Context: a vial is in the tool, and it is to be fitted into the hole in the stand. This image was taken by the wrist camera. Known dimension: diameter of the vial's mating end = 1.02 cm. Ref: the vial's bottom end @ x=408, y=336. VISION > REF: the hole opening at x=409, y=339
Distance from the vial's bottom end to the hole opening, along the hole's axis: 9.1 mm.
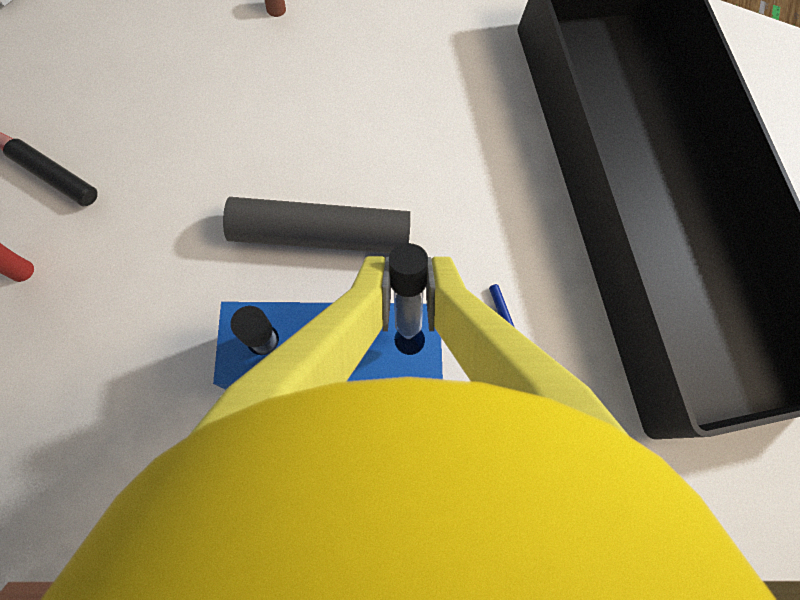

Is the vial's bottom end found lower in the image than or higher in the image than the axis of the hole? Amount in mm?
lower, 0.6 mm

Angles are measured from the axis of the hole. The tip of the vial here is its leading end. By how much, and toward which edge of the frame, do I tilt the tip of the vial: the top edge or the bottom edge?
17° toward the top edge

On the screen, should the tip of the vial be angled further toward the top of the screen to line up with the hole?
Yes

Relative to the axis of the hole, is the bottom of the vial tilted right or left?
right
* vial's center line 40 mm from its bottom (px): x=408, y=275
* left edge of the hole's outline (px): x=394, y=339
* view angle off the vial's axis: 29 degrees
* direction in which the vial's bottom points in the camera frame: [0.00, 0.57, 0.82]
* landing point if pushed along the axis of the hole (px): x=406, y=341
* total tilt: 18 degrees
